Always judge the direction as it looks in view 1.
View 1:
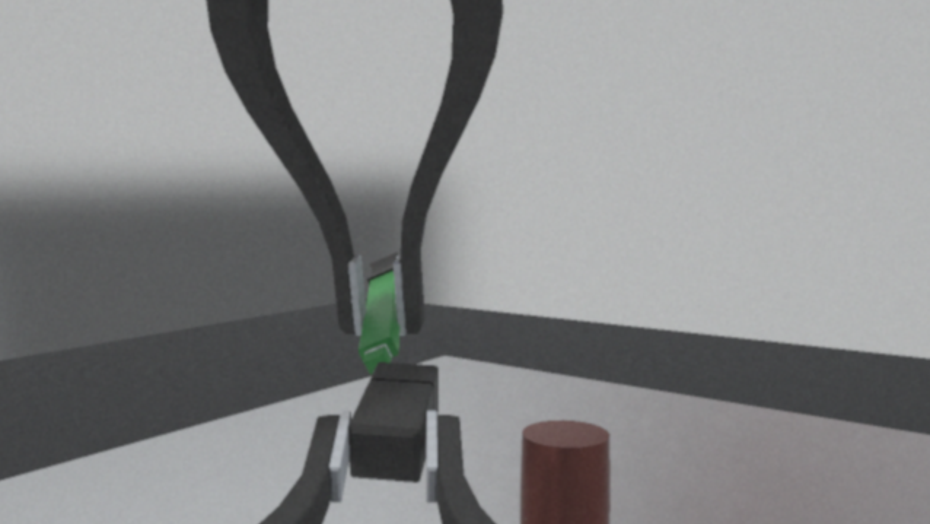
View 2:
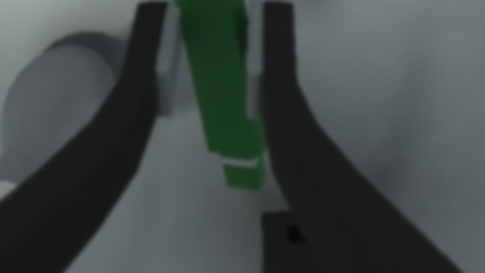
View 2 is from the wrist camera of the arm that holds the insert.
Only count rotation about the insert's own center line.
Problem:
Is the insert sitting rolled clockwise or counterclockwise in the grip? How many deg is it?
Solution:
counterclockwise, 20°
